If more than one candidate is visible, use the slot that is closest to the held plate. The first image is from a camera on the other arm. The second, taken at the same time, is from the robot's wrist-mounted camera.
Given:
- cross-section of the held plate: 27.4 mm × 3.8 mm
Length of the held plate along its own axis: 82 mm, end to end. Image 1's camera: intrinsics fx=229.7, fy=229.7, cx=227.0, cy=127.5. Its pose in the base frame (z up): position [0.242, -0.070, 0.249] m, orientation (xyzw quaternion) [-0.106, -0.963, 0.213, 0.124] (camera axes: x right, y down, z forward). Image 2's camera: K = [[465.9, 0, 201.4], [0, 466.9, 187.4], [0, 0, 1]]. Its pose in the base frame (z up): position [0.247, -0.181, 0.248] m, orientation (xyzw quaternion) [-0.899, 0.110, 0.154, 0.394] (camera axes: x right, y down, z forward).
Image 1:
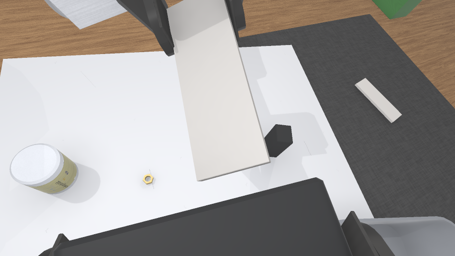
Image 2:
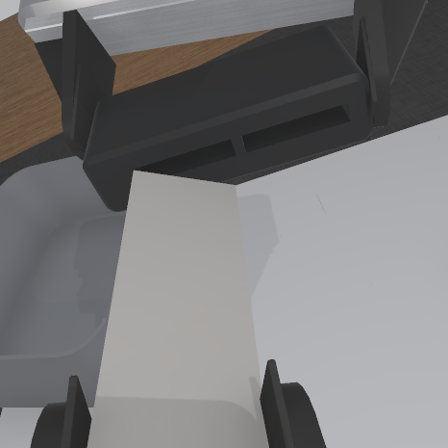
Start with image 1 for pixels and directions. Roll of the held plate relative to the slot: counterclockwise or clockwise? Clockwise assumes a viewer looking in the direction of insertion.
Clockwise
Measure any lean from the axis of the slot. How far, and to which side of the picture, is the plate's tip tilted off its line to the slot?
1.9° to the left
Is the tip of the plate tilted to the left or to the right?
The tip is tilted to the left.
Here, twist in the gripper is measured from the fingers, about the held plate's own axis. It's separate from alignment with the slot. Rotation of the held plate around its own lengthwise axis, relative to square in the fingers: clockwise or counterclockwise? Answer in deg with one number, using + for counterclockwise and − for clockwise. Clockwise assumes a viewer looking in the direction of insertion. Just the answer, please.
-10.7
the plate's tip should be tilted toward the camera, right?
yes
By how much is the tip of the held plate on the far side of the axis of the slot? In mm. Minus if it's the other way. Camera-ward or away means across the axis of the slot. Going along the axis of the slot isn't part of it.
0.1
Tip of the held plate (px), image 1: (233, 172)
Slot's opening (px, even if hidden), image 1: (239, 198)
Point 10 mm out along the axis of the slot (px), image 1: (232, 169)
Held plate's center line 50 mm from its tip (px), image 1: (206, 55)
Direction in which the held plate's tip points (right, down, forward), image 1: [0.22, 0.93, -0.30]
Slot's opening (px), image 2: (183, 162)
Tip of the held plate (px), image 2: (184, 182)
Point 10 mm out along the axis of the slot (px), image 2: (184, 184)
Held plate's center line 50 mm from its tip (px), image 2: (181, 346)
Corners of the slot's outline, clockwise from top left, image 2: (131, 169), (230, 139), (236, 155), (139, 184)
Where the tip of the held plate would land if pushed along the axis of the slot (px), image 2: (183, 162)
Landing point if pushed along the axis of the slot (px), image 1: (239, 198)
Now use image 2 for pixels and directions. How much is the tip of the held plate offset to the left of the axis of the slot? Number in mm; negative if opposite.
0.1
